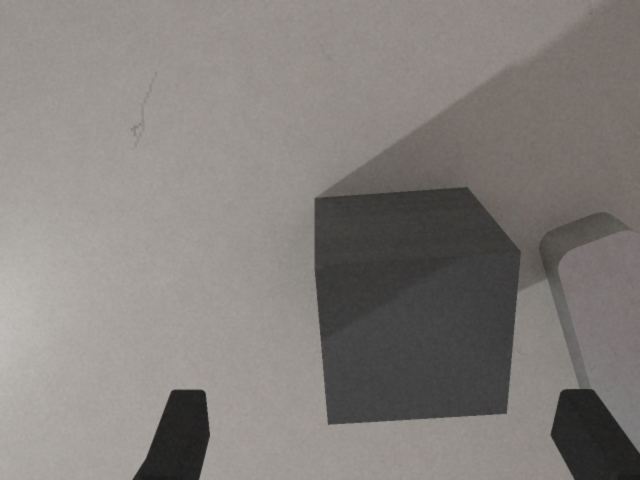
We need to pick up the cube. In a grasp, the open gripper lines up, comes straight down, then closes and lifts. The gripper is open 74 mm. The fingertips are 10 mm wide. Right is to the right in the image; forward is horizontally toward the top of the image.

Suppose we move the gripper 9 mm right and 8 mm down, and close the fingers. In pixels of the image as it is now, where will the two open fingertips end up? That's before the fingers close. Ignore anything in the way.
[256, 388] and [580, 388]

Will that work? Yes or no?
No
